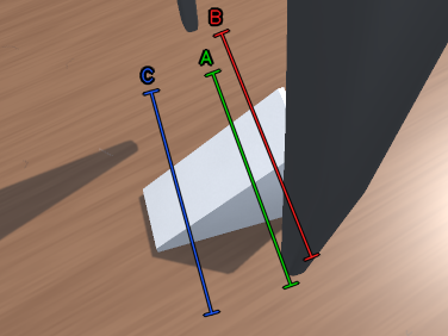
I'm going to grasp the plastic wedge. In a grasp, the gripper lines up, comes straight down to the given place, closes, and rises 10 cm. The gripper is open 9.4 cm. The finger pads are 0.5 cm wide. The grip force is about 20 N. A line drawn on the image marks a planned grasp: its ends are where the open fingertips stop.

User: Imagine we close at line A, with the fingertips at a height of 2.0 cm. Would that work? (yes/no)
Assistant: yes
